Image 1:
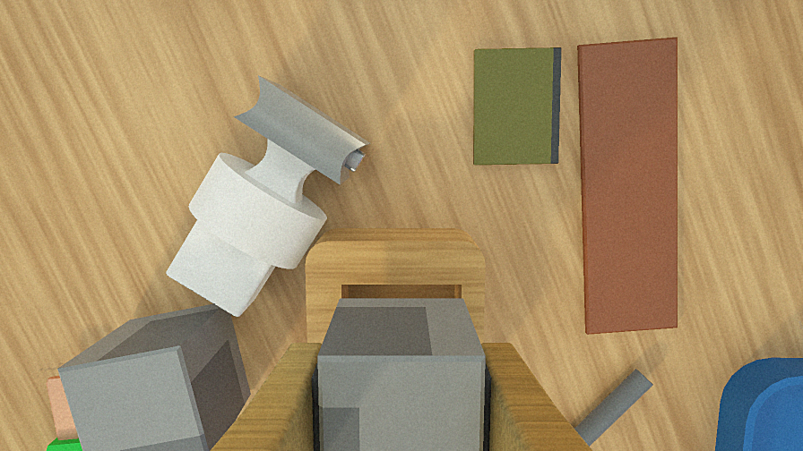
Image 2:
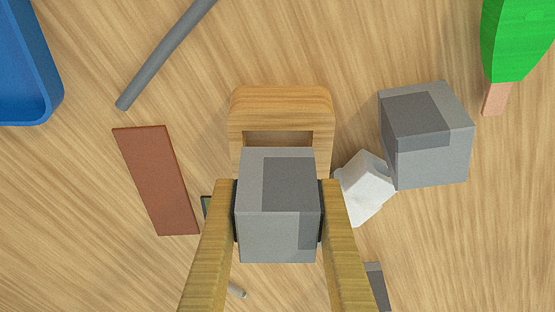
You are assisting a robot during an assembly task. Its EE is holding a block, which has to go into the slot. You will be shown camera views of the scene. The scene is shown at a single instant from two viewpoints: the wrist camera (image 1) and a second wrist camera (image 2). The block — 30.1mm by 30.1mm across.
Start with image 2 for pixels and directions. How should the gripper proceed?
It's lined up and straight, so guide it straight in.
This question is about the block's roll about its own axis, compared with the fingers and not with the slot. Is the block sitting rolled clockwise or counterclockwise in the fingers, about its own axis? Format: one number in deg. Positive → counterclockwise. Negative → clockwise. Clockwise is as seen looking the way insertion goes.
0
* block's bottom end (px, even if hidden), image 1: [401, 356]
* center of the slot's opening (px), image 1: [401, 341]
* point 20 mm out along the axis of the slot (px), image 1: [401, 373]
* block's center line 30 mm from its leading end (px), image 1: [401, 415]
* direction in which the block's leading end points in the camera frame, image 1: [0.00, -0.16, 0.99]
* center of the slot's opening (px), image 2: [277, 157]
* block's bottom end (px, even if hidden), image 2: [277, 171]
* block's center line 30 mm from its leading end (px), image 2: [277, 224]
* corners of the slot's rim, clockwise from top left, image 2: [241, 130], [313, 130], [309, 182], [245, 182]
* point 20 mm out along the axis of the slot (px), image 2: [277, 188]
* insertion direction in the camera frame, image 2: [0.00, -0.65, 0.76]
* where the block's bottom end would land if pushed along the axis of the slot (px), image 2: [277, 157]
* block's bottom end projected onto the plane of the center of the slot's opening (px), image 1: [401, 341]
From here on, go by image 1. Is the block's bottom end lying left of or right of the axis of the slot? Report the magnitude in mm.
0.0 mm
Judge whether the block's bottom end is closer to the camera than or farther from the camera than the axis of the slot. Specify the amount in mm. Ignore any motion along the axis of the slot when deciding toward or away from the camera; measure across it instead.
0.0 mm
